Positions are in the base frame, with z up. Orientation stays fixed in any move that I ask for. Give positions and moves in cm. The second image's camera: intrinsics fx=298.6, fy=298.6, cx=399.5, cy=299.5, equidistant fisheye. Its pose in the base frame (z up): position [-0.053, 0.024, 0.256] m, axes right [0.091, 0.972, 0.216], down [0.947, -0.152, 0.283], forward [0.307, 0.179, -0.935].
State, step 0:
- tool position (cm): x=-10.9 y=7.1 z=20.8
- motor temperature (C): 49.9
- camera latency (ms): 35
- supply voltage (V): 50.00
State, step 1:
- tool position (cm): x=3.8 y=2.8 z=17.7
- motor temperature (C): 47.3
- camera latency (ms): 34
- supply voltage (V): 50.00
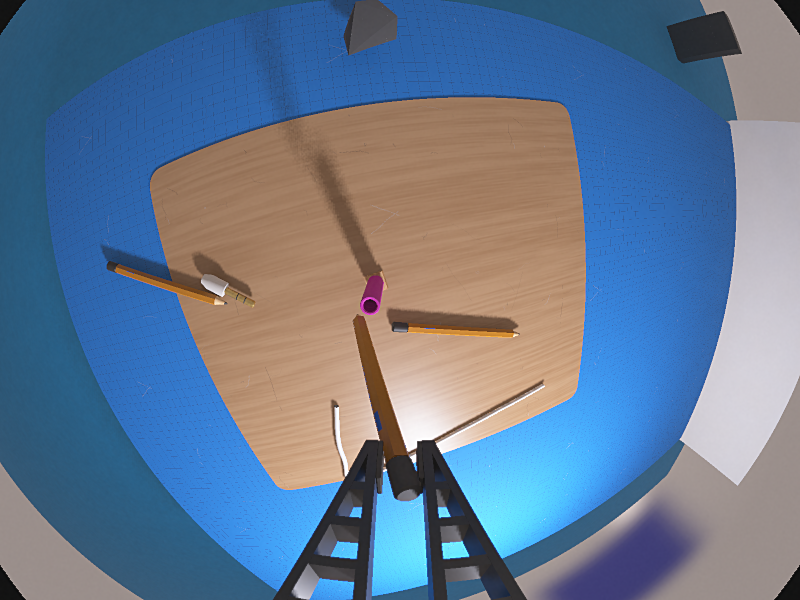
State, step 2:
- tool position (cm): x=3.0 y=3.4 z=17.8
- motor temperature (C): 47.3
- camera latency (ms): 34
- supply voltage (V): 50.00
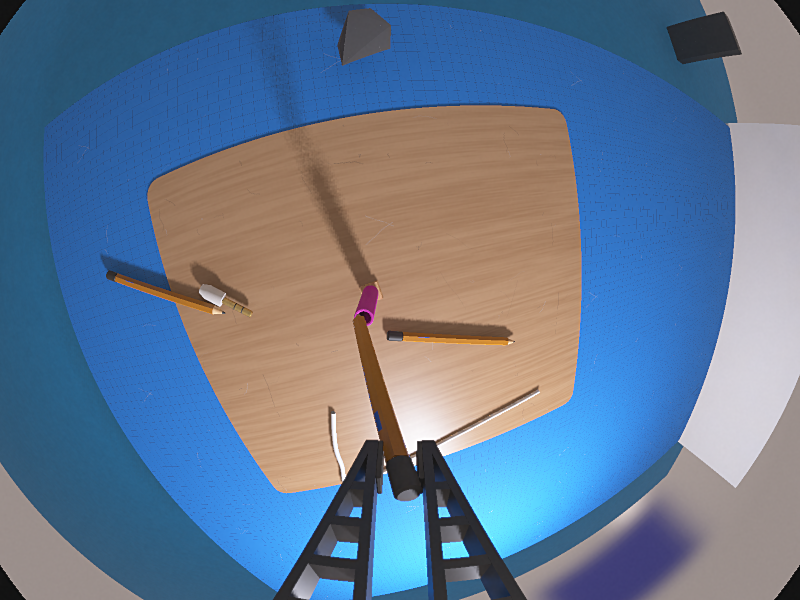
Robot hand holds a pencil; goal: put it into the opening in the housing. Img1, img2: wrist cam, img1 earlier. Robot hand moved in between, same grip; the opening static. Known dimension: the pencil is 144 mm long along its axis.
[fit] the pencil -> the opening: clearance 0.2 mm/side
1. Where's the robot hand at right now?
x=3.0 y=3.4 z=17.8

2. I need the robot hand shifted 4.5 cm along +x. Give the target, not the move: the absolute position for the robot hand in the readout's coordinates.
x=7.5 y=3.4 z=17.8

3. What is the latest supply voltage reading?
50.00 V

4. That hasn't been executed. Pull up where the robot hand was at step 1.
x=3.8 y=2.8 z=17.7

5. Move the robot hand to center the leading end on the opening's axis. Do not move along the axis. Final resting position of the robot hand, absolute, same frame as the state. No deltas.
x=3.4 y=3.8 z=17.9
